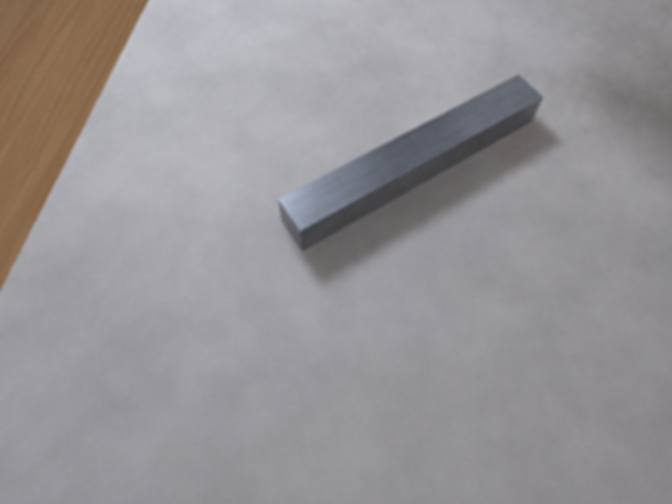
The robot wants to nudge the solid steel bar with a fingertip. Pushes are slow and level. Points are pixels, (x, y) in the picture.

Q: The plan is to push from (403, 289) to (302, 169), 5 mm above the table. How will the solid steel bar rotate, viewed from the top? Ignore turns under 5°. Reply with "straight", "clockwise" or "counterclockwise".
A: clockwise
